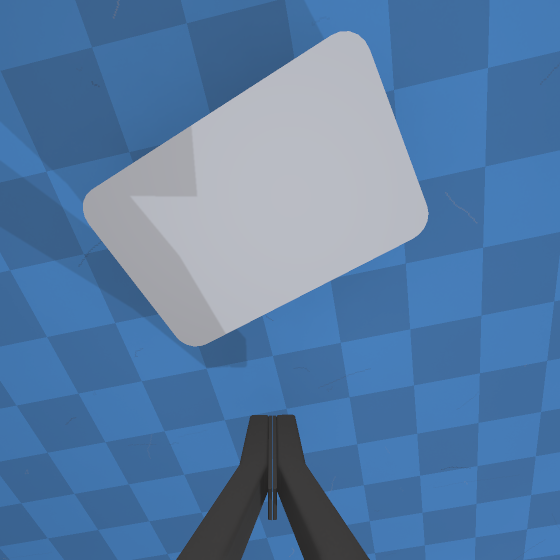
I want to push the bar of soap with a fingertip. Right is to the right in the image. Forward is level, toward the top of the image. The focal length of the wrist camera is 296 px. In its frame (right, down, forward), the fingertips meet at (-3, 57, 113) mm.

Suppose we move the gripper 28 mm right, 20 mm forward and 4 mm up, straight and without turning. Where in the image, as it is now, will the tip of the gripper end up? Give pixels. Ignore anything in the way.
(353, 392)

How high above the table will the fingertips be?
21 mm

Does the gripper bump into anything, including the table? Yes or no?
No
